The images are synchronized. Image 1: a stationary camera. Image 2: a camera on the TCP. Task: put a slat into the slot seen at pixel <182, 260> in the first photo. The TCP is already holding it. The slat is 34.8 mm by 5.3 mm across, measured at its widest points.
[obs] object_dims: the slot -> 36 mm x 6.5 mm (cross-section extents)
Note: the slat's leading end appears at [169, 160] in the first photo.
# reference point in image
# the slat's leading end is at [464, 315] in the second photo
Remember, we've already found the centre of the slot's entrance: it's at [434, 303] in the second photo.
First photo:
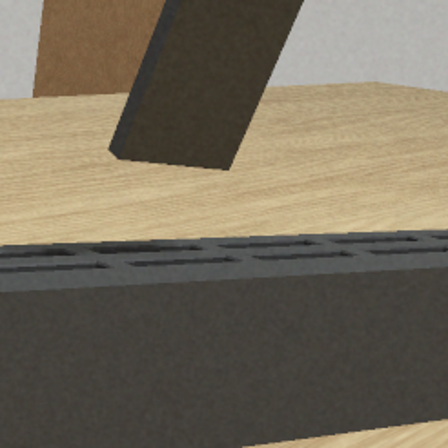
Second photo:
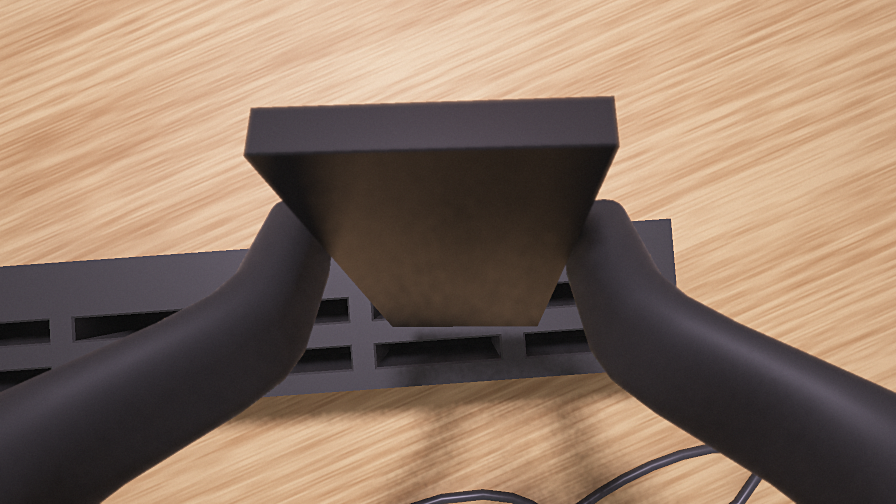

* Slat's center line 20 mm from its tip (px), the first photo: [200, 86]
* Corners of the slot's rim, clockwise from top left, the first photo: [119, 260], [225, 255], [242, 260], [135, 266]
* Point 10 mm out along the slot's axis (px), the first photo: [188, 222]
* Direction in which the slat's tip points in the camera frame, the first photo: [-0.28, 0.80, 0.52]
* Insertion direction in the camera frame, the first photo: [-0.09, 0.94, 0.33]
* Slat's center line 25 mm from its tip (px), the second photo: [459, 289]
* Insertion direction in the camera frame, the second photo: [0.00, 0.03, 1.00]
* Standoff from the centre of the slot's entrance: 25 mm
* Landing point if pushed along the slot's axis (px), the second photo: [461, 308]
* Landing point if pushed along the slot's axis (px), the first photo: [154, 260]
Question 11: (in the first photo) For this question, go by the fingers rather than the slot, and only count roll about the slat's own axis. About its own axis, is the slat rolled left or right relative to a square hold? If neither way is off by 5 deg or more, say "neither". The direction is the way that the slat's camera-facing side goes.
neither
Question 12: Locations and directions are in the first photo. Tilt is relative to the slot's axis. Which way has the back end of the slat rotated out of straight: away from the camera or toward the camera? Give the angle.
Toward the camera, 11°
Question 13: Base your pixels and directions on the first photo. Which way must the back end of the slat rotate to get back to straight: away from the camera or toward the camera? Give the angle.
Away from the camera, 11°
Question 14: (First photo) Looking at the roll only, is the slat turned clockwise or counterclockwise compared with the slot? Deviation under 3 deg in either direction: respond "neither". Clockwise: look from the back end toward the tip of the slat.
Clockwise
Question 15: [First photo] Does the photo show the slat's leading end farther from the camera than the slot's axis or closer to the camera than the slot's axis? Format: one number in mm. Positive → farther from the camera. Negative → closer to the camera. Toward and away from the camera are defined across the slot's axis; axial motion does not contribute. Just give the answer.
-4
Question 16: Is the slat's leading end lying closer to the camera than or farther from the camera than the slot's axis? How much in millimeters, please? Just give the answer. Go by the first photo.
4 mm closer
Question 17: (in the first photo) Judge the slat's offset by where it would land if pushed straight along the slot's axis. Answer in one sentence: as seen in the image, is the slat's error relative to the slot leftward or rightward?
Its error is leftward.
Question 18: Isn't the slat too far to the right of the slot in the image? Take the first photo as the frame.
No
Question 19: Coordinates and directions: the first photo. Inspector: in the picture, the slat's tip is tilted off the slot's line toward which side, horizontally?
Left
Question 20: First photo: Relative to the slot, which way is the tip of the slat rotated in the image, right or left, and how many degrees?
Left, 14 degrees
